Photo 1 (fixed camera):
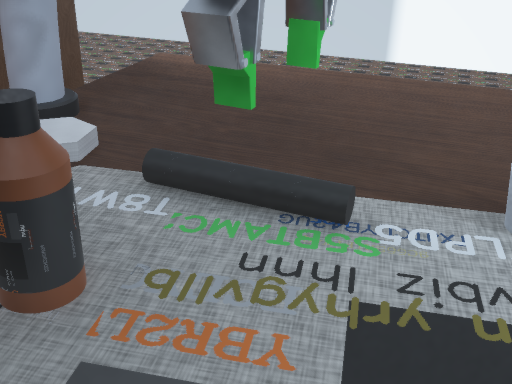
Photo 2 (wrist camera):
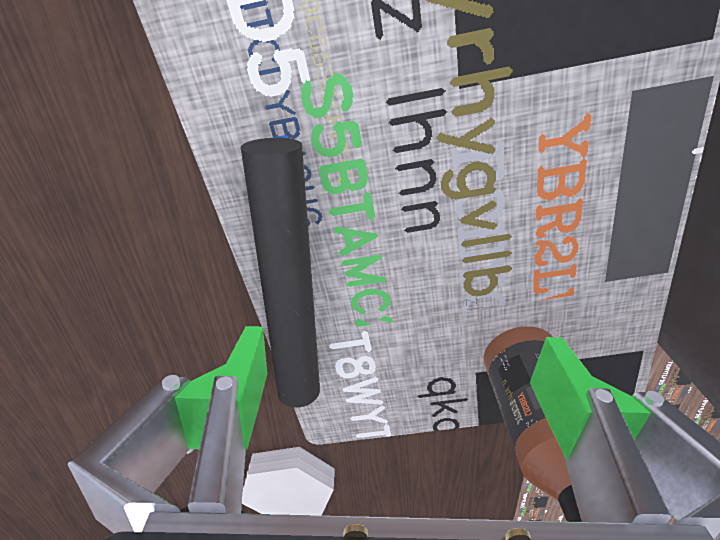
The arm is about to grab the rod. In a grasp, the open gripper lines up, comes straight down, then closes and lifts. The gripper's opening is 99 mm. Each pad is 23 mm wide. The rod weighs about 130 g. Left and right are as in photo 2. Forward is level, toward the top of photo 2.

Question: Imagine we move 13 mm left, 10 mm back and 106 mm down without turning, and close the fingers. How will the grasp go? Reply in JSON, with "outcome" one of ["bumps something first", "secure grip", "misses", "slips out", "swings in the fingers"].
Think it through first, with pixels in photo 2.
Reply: Open fingertips: (279, 238) and (447, 245)
Their height above the table: 17 mm
Way in: a finger hits the rod at (274, 232).
Answer: {"outcome": "bumps something first"}

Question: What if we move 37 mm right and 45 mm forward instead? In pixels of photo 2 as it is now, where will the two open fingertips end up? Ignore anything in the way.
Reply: (370, 240) and (690, 253)

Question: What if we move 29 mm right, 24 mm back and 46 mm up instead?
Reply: (344, 518) and (670, 527)

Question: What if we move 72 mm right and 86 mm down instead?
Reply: (431, 240) and (615, 247)

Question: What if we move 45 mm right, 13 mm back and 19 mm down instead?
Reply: (386, 342) and (621, 350)

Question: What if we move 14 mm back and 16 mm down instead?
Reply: (276, 349) and (516, 357)

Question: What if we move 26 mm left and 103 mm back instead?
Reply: (237, 510) and (439, 515)

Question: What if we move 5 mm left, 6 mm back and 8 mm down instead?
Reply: (257, 348) and (513, 357)
